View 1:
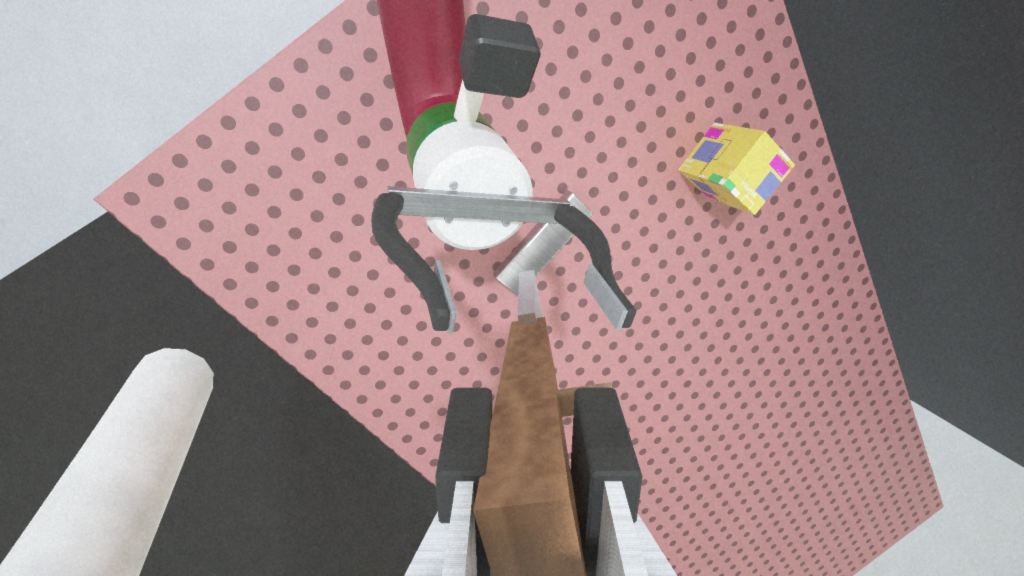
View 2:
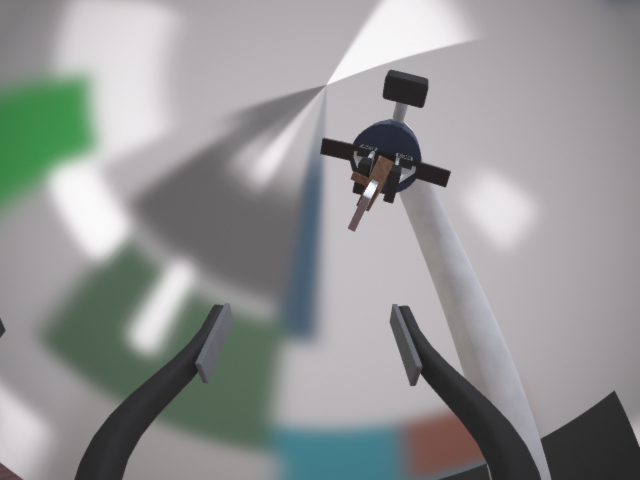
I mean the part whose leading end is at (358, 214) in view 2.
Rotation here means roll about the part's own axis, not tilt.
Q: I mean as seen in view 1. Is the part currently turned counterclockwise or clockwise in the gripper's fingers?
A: counterclockwise
